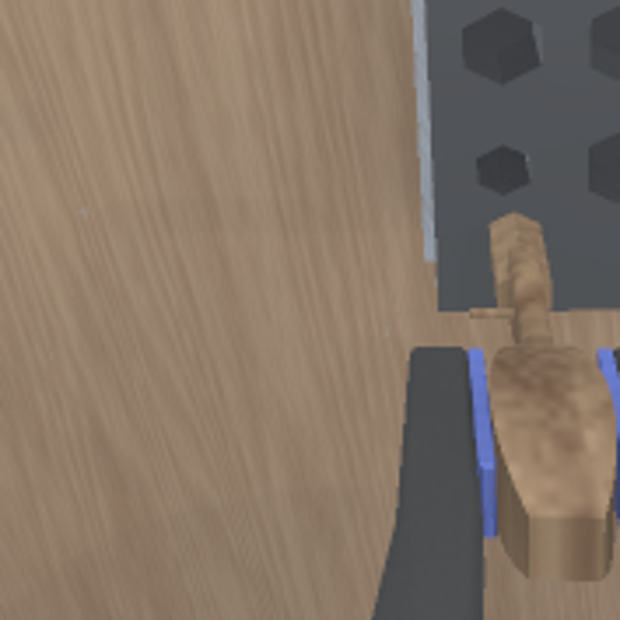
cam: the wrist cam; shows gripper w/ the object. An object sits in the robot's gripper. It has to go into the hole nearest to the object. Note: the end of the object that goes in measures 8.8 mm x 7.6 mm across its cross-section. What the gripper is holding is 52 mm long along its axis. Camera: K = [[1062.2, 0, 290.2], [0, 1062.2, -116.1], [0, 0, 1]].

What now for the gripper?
It's lined up and straight, so guide it straight in.
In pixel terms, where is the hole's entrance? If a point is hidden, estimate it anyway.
[503, 170]
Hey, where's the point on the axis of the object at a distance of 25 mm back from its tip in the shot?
[535, 360]
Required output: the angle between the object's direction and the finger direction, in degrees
0
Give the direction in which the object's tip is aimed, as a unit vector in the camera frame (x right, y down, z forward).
[0.08, -0.36, 0.93]
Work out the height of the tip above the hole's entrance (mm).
16.0
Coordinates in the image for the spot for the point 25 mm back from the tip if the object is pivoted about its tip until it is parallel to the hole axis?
[535, 360]
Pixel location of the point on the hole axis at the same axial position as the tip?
[514, 234]
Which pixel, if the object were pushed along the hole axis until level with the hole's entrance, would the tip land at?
[503, 170]
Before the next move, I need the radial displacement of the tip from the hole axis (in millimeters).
0.0
